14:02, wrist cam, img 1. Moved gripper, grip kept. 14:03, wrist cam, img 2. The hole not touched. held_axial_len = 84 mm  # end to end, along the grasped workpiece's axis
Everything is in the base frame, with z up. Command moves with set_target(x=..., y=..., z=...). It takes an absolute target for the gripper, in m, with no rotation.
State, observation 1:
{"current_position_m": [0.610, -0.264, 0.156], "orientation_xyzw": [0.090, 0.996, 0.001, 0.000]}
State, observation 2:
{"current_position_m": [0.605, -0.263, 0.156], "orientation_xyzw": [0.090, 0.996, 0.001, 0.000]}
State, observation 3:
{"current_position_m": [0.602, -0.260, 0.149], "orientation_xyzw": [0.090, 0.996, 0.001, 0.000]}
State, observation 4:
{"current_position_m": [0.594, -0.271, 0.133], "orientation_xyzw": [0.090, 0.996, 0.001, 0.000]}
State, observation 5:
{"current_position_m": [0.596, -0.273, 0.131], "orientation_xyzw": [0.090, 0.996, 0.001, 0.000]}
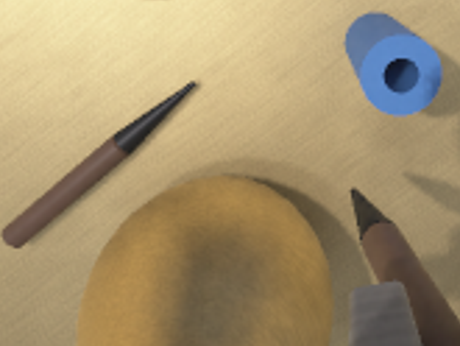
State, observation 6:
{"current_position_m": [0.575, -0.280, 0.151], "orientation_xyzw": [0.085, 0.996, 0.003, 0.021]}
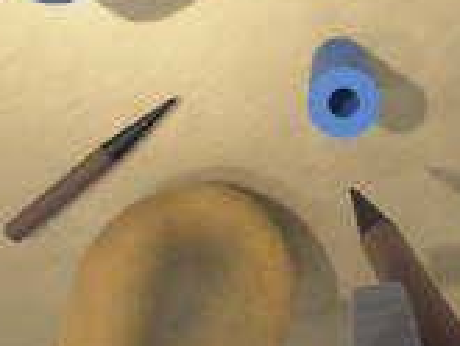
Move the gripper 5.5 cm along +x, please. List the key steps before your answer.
Now at [0.575, -0.280, 0.151]
Move by [0.055, 0.000, 0.000]
x: 0.575 + 0.055 = 0.630
y: -0.280 + 0.000 = -0.280
z: 0.151 + 0.000 = 0.151
Final answer: set_target(x=0.630, y=-0.280, z=0.151)
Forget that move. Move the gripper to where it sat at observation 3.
set_target(x=0.602, y=-0.260, z=0.149)
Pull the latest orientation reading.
[0.085, 0.996, 0.003, 0.021]
